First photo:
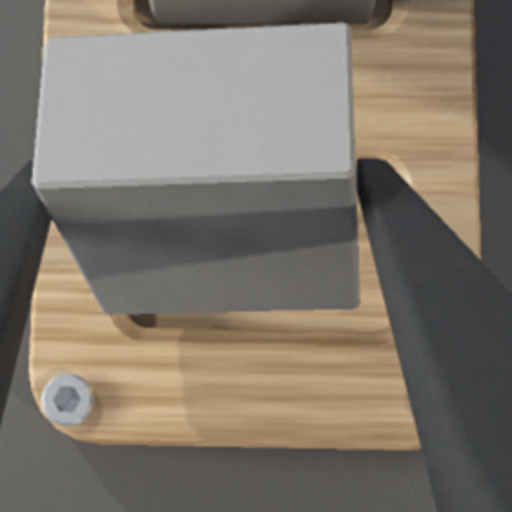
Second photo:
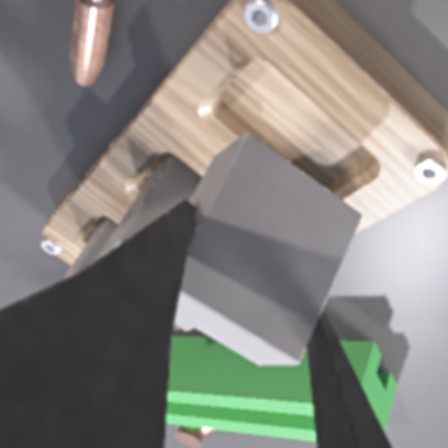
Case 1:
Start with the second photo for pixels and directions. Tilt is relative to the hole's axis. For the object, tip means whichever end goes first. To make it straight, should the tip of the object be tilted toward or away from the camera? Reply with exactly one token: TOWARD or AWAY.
AWAY
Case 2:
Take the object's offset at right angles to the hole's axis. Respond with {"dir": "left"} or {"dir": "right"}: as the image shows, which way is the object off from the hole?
{"dir": "right"}
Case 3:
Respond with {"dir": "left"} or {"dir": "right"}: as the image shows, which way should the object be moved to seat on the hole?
{"dir": "left"}
